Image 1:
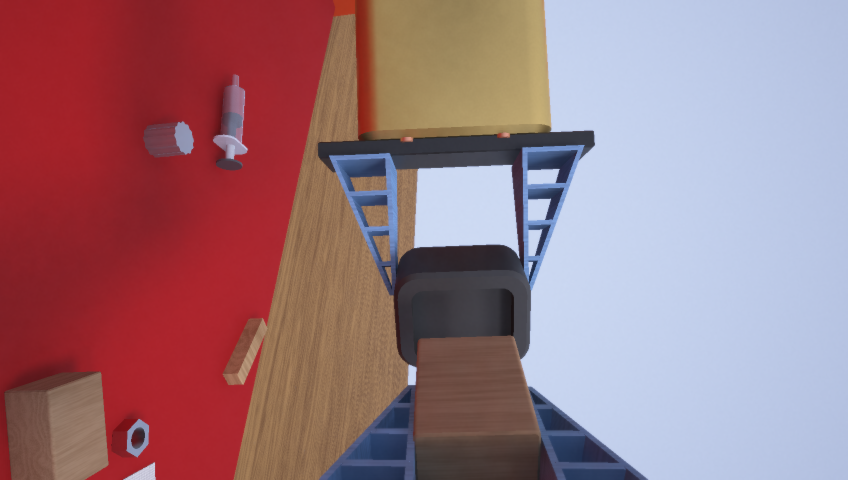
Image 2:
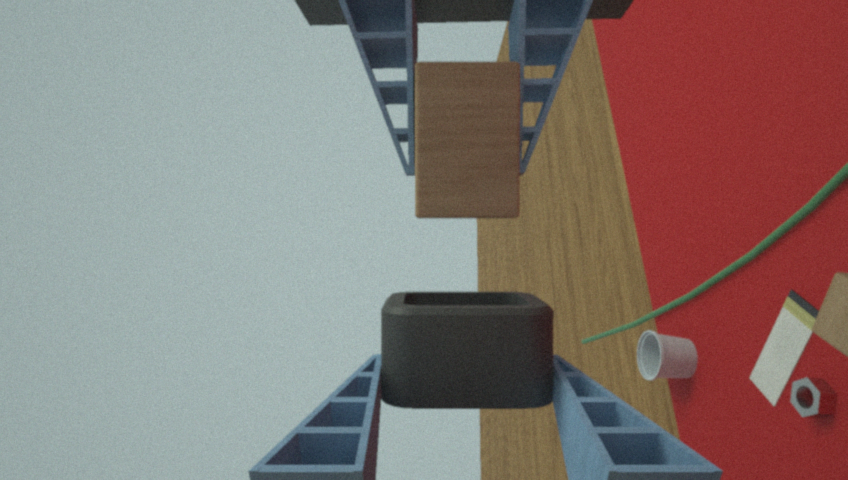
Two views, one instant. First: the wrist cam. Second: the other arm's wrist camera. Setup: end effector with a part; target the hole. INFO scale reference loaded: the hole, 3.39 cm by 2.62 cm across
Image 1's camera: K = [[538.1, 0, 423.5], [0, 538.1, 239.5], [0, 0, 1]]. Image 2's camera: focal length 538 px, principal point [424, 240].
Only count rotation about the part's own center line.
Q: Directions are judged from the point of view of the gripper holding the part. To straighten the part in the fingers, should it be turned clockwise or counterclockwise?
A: clockwise
